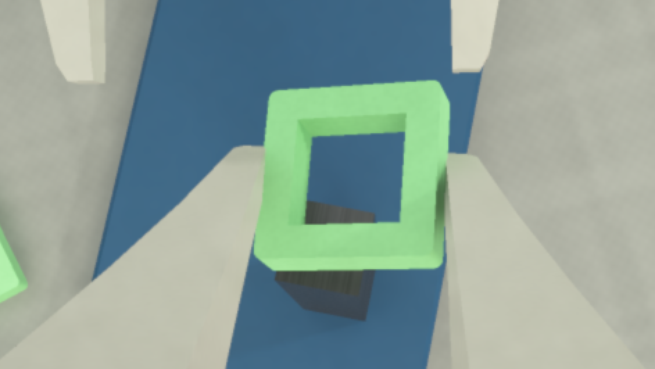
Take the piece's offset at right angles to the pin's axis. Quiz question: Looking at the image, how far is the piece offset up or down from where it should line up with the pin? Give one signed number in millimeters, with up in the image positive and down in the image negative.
+5.6 mm
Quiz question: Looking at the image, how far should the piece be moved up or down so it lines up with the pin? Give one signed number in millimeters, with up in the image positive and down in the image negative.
-5.6 mm
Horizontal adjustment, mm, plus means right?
-4.5 mm
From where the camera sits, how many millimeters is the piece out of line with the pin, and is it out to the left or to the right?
4.5 mm, to the right
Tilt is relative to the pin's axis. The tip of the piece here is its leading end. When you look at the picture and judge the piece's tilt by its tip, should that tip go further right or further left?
The tip should go further left.
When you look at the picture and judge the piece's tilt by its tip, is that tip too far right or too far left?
The tip is too far right.
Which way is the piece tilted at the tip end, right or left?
Right
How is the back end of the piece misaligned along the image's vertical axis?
Tilted up
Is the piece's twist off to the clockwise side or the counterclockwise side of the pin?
counterclockwise
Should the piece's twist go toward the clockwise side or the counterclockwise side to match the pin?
clockwise
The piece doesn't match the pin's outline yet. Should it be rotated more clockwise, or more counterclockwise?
It should be rotated more clockwise.
